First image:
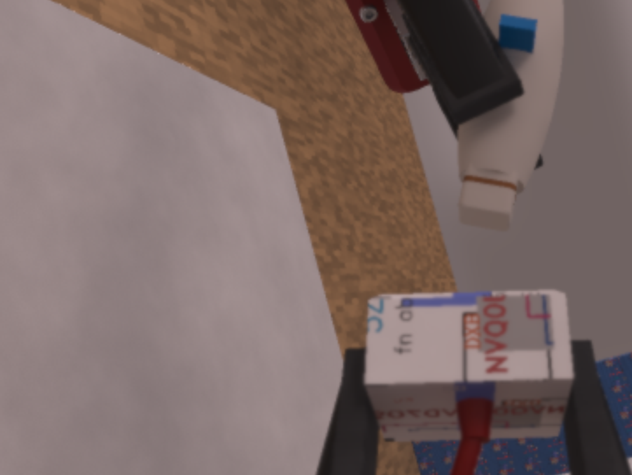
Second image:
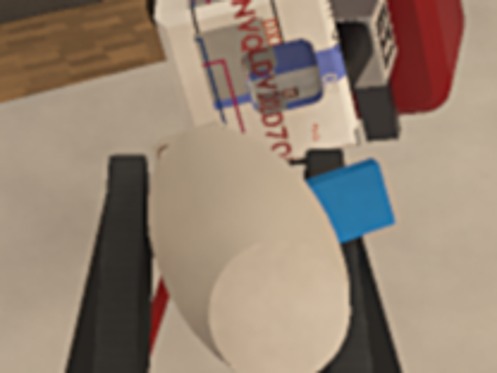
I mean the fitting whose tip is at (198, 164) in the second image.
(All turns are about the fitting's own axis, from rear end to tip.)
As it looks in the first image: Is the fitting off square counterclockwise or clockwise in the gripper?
Clockwise
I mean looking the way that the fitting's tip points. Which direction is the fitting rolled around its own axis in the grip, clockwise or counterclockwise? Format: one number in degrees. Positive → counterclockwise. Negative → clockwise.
15.2
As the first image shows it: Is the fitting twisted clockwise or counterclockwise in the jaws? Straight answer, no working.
Clockwise
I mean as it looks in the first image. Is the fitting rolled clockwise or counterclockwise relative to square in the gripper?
Clockwise
